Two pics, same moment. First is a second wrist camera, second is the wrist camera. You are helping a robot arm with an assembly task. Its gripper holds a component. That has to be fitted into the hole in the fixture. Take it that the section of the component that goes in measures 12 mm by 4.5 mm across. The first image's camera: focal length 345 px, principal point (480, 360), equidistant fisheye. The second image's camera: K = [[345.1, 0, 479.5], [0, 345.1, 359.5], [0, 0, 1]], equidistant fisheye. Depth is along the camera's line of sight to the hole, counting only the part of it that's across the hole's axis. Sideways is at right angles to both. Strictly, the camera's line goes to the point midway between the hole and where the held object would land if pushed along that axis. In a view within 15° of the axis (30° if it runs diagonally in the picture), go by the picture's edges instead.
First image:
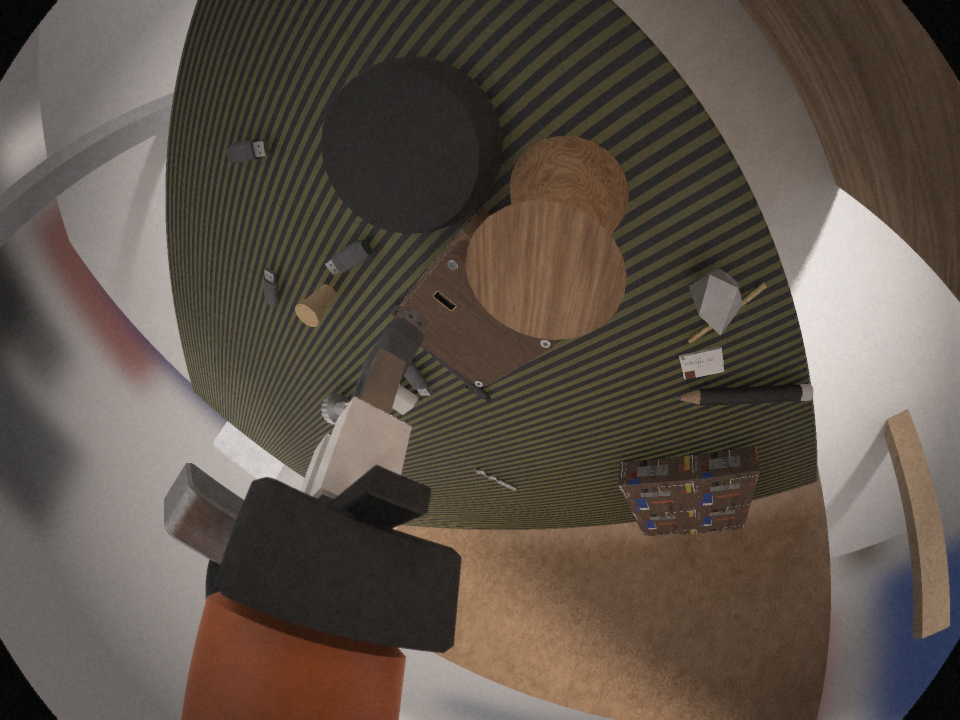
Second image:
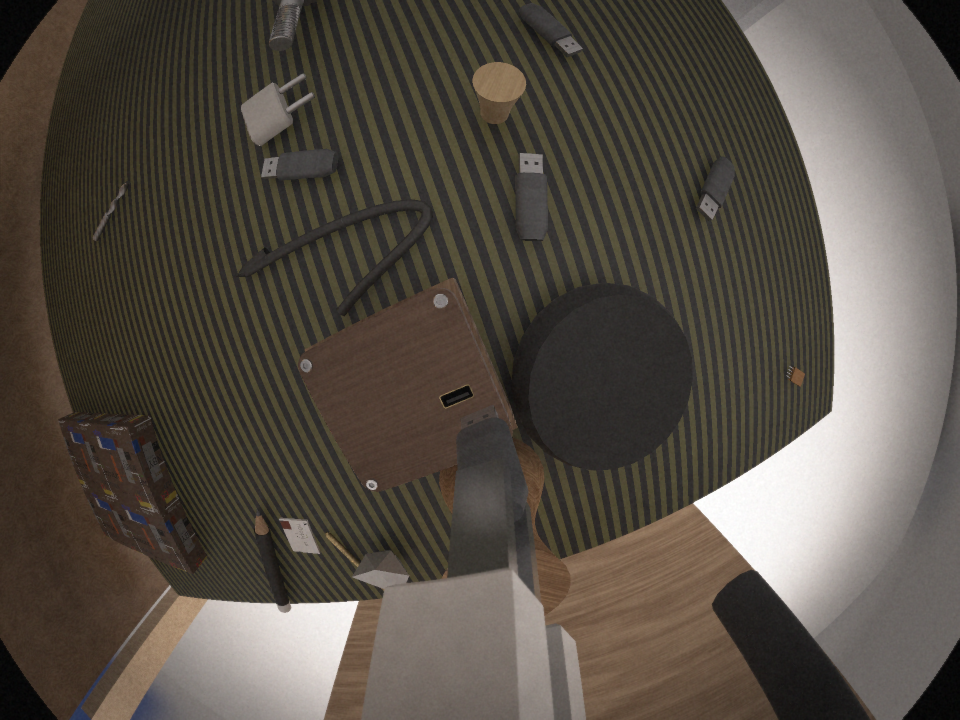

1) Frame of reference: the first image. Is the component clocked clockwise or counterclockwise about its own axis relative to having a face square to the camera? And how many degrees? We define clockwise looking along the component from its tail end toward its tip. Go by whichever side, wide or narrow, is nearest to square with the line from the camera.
6 degrees clockwise

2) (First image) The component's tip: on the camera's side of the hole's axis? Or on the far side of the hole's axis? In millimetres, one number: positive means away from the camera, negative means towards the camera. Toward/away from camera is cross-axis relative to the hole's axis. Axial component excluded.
-4.0

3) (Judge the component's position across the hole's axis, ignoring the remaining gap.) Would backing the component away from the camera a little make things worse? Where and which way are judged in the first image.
No

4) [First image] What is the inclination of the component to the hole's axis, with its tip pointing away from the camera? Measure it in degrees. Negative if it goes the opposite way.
+8

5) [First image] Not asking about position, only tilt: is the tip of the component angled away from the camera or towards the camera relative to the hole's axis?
Away

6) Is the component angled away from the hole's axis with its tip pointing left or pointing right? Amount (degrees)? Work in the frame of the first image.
1 degree left
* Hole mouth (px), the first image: (444, 301)
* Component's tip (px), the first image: (417, 316)
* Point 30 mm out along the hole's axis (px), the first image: (421, 338)
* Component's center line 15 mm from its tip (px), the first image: (405, 334)
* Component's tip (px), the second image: (479, 416)
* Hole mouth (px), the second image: (456, 396)
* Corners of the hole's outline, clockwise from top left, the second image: (439, 396), (468, 384), (473, 396), (445, 407)
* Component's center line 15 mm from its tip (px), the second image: (483, 440)
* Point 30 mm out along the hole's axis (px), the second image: (453, 425)
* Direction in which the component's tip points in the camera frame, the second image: [-0.09, -0.33, 0.94]
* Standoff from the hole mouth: 22.8 mm
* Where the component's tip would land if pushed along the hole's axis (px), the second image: (477, 395)
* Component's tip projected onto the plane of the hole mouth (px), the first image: (435, 288)

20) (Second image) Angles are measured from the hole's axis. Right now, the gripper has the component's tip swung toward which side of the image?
Left
